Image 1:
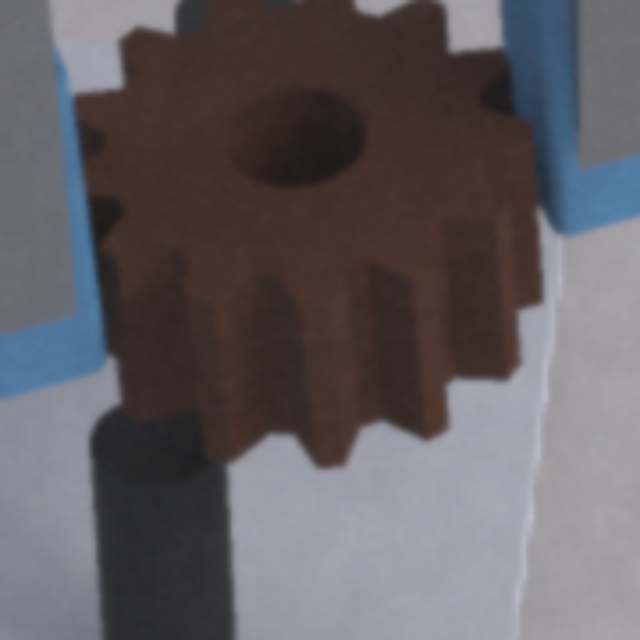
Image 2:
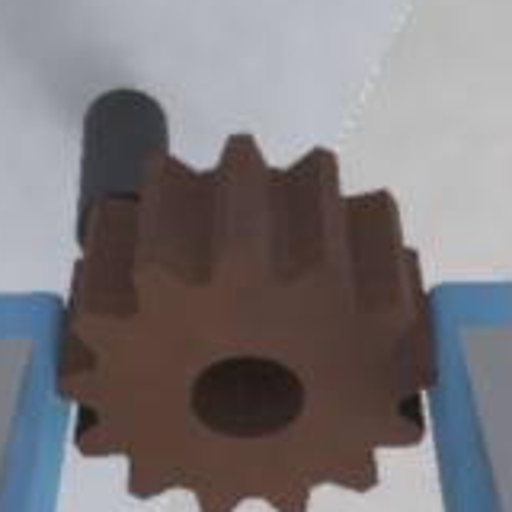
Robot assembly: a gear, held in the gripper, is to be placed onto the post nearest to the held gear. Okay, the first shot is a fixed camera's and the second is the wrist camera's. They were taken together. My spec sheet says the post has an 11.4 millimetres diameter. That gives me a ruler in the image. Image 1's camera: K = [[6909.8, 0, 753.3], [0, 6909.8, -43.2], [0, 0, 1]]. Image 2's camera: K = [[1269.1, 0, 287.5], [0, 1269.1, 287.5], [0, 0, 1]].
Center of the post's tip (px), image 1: (157, 439)
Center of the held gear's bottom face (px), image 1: (312, 299)
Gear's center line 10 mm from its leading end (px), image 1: (303, 214)
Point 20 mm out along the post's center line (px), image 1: (146, 254)
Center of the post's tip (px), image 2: (124, 233)
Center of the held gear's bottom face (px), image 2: (247, 278)
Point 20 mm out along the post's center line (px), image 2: (122, 336)
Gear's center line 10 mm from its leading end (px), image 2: (247, 338)
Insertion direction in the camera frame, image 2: [-0.09, -0.58, 0.81]
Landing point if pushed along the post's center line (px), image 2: (241, 225)
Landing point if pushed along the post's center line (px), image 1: (316, 400)
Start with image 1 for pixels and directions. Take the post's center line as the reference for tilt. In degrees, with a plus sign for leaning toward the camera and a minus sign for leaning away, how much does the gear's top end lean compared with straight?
+6°
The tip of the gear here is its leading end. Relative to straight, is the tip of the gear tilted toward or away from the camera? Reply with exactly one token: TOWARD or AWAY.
AWAY
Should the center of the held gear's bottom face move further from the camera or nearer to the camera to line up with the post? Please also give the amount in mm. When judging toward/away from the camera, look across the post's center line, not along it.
Nearer, 3.8 mm
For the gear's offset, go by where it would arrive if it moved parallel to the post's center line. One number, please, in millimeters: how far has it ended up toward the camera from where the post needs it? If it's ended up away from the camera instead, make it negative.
-3.8 mm
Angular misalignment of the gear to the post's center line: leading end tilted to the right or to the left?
Right
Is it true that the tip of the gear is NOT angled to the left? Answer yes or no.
yes
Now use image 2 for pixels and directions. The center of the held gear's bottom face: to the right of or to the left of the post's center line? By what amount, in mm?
Right, 13.9 mm
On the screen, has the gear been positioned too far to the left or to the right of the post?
It has been positioned too far to the right.
